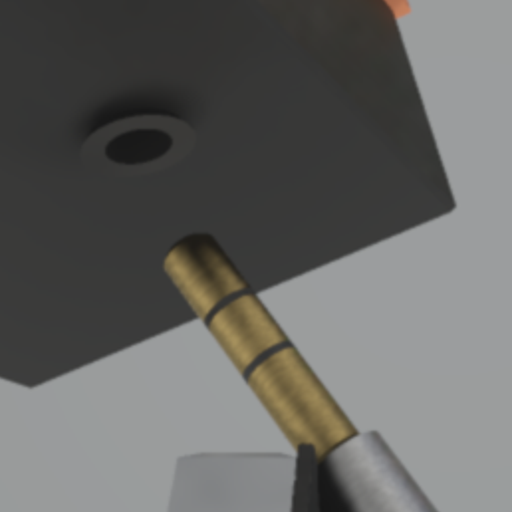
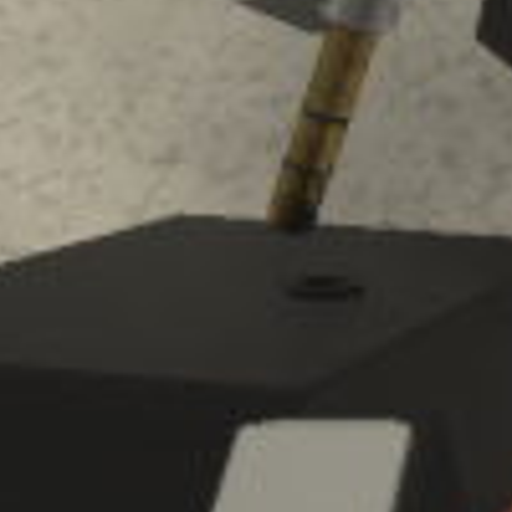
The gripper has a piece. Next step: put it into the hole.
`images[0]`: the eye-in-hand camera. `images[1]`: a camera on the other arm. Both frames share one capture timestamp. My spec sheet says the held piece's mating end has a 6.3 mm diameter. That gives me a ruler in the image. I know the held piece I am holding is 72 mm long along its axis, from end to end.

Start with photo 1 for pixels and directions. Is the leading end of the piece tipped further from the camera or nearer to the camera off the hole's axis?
further

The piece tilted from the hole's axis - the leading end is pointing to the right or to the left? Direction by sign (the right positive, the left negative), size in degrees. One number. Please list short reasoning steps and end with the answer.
Leading end at [184, 247]
30 mm back along its center line: [341, 460]
If it were straight, that would be at [242, 509]
The difference has a component of 106.7 px to the right
At about 10.02 px/mm, that's 106.7 / 10.02 = 10.6 mm
Its back end leans asin(10.6 / 30) = 21° that way, so its leading end points to the left
Answer: -21

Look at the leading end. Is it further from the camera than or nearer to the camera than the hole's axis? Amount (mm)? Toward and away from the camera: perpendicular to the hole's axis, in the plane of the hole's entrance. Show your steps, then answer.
Photo 1: leading end at [184, 247], hole at [138, 146]
Photo 2: leading end at [287, 227], hole at [324, 281]
Let g be the gap along the axis, d the offset away from photo 1's camera, and s the offset to the right in photo 1
s ≈ 2.5 mm
In photo 1 it looks 11.8 mm out along the axis: 0.86 g + 0.51 d - 0.01 s = 11.8
In photo 2 it looks -4.8 mm across the axis (right is positive): -0.76 d + 0.65 s = -4.8
Solving: g = 8.7 mm, d = 8.5 mm
Answer: 8.5 mm further

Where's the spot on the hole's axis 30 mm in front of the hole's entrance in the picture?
[194, 408]

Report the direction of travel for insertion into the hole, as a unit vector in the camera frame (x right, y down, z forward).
[-0.28, -0.87, 0.41]

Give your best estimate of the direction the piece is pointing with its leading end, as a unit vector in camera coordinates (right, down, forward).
[-0.60, -0.72, 0.35]

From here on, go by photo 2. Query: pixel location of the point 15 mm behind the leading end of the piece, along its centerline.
[321, 125]

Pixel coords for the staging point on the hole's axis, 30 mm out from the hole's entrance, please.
[330, 62]

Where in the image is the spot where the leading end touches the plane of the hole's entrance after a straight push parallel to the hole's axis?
[285, 292]

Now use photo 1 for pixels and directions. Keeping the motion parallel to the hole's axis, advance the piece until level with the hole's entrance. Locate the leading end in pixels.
[169, 179]
